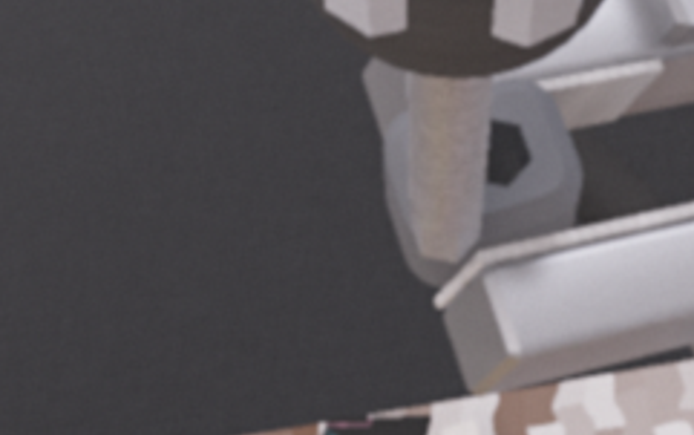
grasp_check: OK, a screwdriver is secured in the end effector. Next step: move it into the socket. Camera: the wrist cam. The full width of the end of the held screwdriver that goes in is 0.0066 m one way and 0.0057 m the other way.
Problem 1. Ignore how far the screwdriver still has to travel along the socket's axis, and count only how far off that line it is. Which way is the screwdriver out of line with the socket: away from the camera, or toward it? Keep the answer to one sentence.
It is out of line toward the camera.

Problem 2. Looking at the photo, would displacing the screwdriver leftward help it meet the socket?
No
